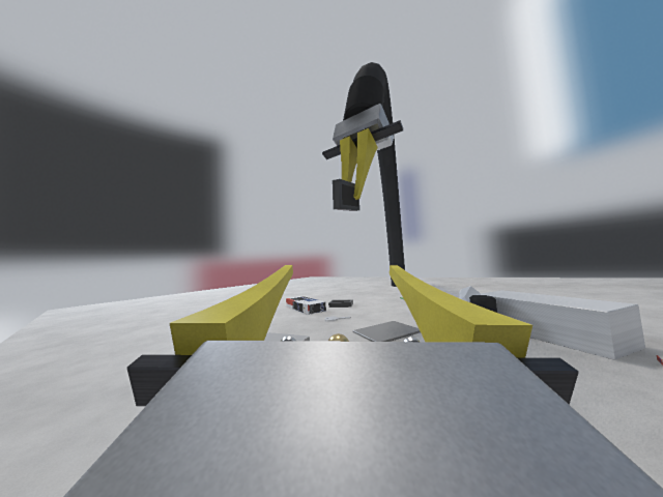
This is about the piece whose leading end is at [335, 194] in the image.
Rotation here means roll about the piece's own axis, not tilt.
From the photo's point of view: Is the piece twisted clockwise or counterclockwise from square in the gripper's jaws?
Clockwise
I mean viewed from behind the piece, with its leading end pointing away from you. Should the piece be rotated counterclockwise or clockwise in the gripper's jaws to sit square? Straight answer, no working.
Clockwise
